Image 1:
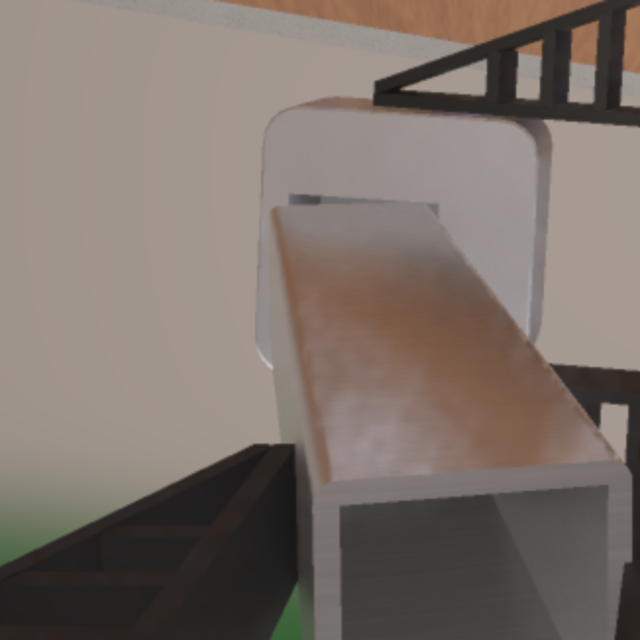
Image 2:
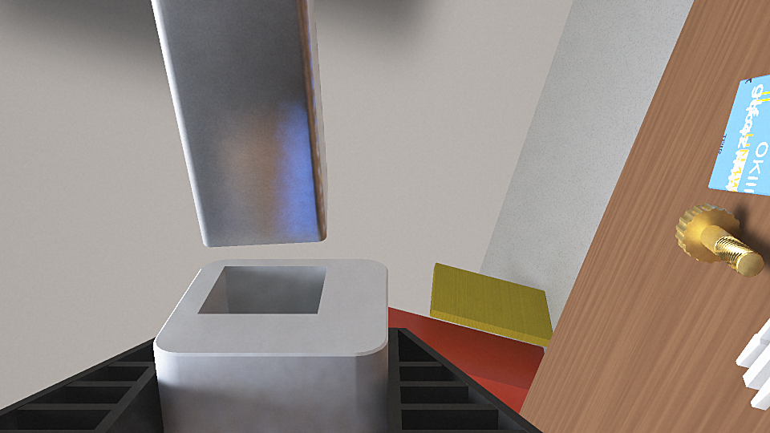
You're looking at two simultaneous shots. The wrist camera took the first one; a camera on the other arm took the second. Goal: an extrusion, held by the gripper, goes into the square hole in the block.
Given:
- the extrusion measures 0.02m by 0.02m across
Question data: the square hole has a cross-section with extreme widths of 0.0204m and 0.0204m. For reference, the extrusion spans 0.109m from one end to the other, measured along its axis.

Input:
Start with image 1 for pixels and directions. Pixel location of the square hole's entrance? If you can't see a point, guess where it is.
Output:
(360, 272)
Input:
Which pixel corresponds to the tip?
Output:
(351, 282)
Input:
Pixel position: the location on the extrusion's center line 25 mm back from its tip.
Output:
(367, 326)
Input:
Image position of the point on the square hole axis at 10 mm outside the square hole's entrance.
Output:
(344, 285)
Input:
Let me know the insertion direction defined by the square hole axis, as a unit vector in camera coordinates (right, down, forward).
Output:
[0.00, -0.10, 0.99]
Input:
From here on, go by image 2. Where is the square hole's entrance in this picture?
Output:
(267, 288)
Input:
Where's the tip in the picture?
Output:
(269, 209)
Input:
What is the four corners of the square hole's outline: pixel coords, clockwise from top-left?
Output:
(224, 266), (327, 266), (317, 313), (197, 313)
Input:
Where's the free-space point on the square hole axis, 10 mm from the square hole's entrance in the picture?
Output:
(264, 237)
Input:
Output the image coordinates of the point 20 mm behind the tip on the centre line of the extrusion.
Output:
(255, 104)
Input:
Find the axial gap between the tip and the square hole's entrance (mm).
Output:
15.9
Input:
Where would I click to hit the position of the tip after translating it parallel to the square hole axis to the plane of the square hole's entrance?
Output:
(274, 292)
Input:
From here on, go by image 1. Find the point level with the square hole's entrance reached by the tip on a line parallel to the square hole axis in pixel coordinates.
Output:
(375, 262)
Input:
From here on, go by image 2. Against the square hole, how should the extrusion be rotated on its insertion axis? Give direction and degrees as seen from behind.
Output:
Clockwise 3°
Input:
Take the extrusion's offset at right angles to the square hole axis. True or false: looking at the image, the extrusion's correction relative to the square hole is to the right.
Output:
False
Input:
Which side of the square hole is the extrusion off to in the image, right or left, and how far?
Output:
Right, 1.2 mm
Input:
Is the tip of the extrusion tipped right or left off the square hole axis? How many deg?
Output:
4 degrees right
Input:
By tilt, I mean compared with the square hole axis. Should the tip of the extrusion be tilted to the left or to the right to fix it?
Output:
The tip should be tilted to the left.
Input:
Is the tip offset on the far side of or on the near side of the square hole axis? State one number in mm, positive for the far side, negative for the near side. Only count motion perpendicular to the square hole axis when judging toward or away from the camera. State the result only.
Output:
-2.3
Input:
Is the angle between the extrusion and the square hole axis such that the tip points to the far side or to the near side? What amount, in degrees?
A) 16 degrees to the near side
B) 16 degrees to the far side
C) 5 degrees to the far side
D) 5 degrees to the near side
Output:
B
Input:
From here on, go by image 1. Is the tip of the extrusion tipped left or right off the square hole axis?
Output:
Left
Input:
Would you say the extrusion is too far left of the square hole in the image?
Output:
No
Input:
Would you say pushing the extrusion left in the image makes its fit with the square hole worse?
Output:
No
